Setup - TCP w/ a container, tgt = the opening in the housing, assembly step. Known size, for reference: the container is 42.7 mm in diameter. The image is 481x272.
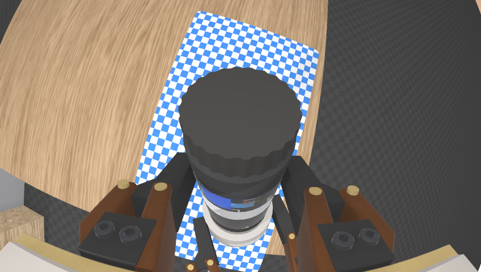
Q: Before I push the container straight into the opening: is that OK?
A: Yes. It's lined up and straight, so slide it straight in.
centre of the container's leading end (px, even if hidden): (237, 204)
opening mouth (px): (237, 206)
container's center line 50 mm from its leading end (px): (238, 176)
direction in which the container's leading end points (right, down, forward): [-0.02, 0.58, 0.82]
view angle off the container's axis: 17°
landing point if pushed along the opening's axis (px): (237, 206)
